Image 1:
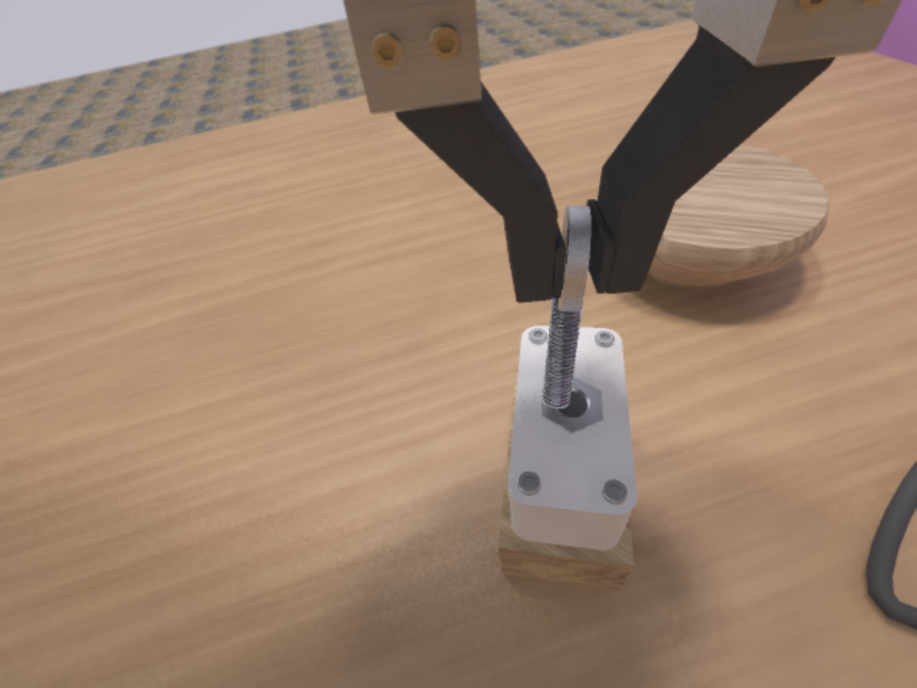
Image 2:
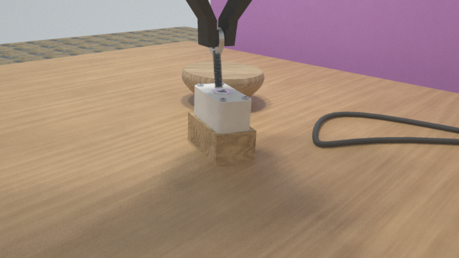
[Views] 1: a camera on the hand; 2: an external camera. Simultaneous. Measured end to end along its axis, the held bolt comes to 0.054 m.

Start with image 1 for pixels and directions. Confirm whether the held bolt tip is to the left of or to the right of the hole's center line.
Left
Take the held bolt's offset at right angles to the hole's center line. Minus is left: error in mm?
-4.5 mm
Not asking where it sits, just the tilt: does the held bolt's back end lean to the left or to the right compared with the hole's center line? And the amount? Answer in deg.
Right, 1°
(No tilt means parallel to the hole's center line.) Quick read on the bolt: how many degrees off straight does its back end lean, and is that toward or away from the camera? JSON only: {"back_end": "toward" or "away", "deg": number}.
{"back_end": "away", "deg": 20}
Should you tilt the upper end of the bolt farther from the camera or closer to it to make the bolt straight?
closer
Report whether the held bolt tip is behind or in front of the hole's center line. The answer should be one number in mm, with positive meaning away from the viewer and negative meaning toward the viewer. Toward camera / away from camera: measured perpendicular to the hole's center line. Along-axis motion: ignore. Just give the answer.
-2.8
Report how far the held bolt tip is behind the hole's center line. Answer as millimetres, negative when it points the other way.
-2.8
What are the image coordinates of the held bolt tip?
(555,400)
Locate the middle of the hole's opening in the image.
(571,402)
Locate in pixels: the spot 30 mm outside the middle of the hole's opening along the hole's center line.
(580,333)
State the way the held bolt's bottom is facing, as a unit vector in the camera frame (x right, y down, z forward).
[0.01, 0.87, 0.49]
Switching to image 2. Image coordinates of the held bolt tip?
(218,87)
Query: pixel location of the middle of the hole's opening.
(222,90)
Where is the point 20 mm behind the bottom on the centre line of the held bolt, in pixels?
(217,65)
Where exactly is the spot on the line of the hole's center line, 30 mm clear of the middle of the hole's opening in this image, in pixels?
(223,58)
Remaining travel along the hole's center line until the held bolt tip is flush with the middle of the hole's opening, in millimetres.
3.9 mm
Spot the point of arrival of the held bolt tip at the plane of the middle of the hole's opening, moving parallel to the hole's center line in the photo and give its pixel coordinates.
(218,92)
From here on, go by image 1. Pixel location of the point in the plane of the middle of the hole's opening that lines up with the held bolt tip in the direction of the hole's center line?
(555,408)
